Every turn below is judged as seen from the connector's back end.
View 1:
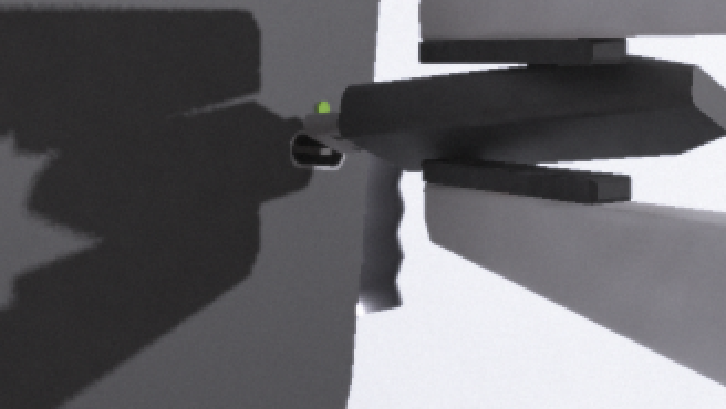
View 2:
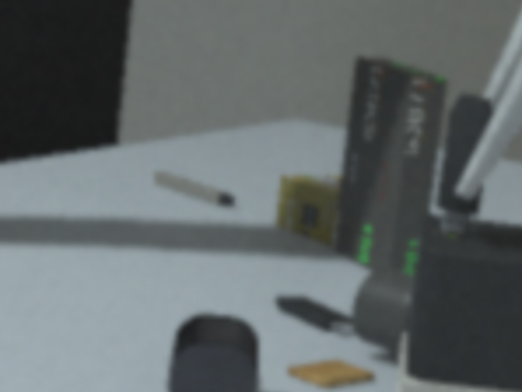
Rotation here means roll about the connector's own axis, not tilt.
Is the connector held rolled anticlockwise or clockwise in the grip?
clockwise
